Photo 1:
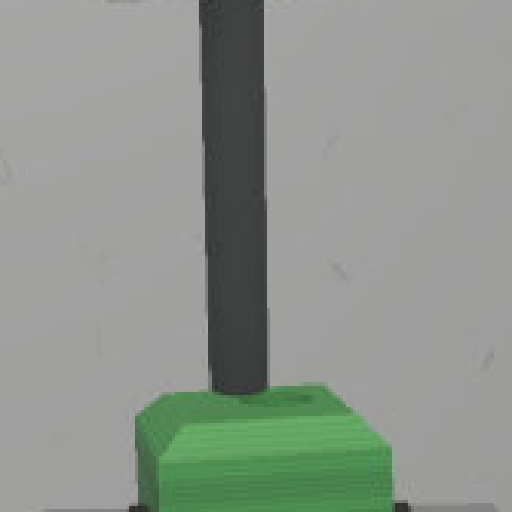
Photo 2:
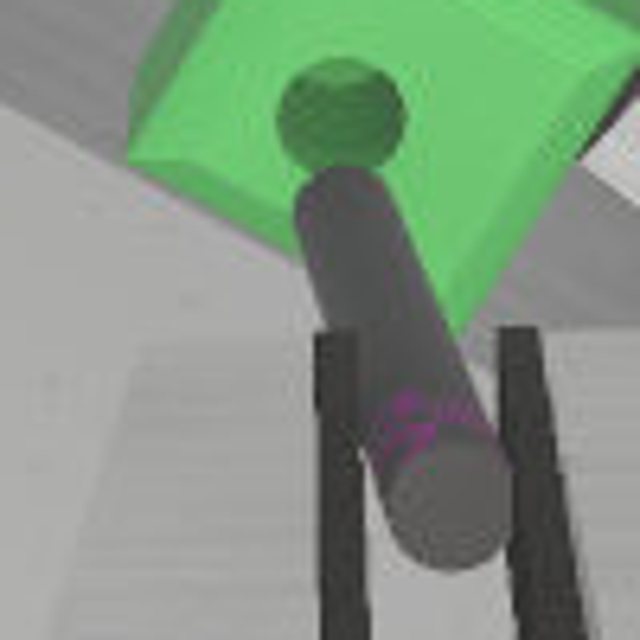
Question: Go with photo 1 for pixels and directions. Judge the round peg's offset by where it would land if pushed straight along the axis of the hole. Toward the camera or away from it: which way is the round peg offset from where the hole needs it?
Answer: Away

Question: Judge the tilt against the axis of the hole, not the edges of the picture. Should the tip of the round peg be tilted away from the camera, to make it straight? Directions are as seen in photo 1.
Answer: No

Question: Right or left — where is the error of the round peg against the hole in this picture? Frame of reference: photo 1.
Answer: Left

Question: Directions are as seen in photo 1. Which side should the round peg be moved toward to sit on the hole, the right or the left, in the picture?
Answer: right

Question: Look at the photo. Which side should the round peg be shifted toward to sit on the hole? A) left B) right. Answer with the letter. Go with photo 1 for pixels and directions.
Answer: B
